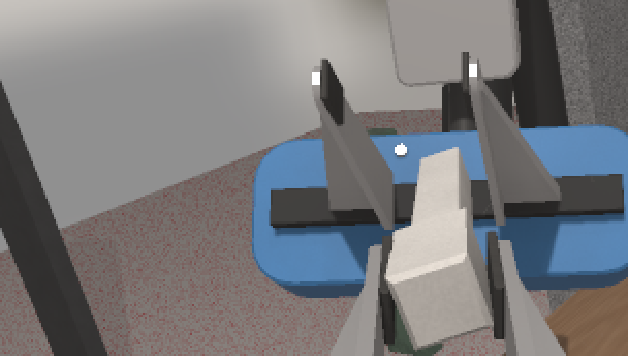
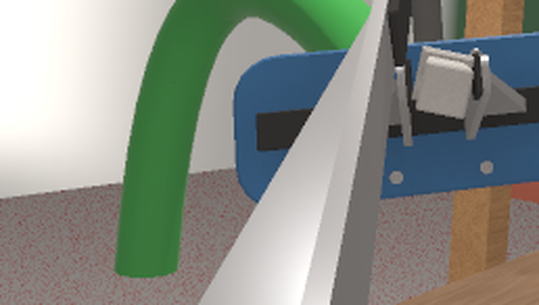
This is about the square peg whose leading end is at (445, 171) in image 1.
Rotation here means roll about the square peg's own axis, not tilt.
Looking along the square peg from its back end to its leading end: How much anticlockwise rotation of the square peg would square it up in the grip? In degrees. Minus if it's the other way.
-17
